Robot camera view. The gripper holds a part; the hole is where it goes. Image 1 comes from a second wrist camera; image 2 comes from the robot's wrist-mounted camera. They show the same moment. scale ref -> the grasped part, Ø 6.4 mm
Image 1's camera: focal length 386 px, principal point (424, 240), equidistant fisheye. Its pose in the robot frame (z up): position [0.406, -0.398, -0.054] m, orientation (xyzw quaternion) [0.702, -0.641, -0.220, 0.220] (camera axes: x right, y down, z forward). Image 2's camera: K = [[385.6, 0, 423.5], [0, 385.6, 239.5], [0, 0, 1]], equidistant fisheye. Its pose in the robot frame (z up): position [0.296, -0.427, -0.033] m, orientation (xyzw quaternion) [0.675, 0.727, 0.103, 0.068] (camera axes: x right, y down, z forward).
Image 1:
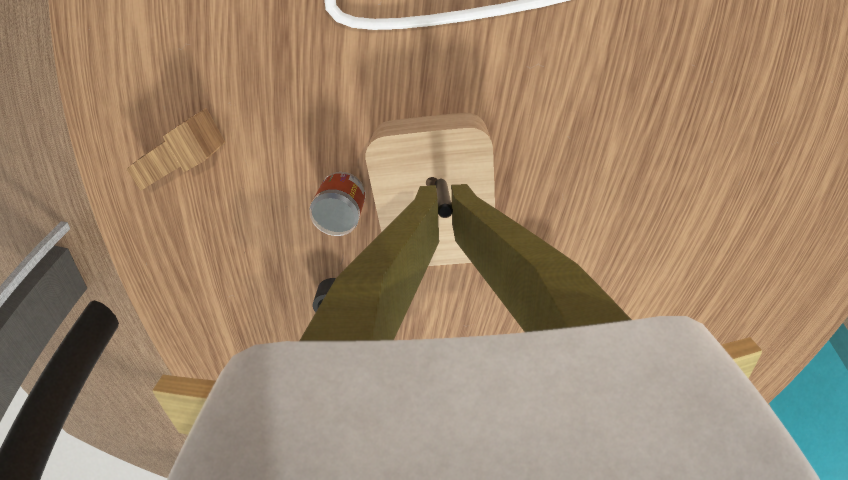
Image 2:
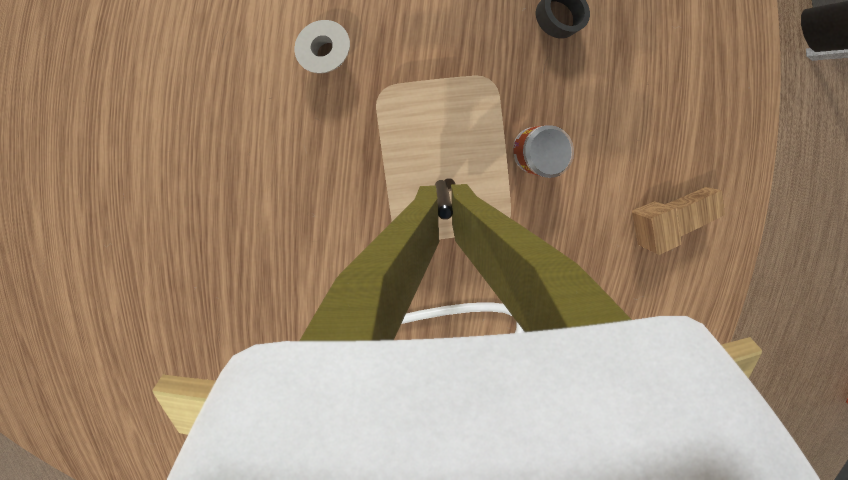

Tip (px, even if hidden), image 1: (440, 184)
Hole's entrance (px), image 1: (432, 182)
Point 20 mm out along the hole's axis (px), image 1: (431, 202)
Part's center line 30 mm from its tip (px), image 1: (444, 204)
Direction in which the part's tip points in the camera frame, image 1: [-0.01, -0.42, 0.91]
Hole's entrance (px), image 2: (448, 184)
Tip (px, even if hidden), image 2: (440, 185)
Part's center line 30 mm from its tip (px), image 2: (444, 205)
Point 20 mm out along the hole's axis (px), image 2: (453, 189)
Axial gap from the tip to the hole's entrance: 1.8 mm
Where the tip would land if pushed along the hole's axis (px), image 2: (440, 185)
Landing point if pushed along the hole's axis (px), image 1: (440, 182)

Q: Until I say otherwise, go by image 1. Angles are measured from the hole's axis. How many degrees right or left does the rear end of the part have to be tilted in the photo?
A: 2° left.

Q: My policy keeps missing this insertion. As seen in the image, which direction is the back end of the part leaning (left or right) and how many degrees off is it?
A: Right, 2 degrees

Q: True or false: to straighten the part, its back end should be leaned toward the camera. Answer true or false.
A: false

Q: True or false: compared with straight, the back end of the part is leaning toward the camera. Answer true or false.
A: true

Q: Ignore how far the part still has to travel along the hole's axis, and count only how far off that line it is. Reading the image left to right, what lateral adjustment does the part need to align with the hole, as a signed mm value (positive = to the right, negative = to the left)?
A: -4.3 mm

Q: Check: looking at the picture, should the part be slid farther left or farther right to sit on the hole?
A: Farther left

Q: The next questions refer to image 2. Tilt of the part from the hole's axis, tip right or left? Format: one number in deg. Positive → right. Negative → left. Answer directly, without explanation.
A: 2
